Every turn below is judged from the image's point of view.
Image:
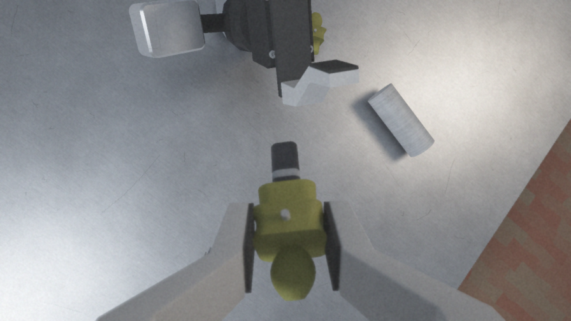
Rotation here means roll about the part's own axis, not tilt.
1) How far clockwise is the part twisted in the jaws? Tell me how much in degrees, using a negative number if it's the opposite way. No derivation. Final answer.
-8
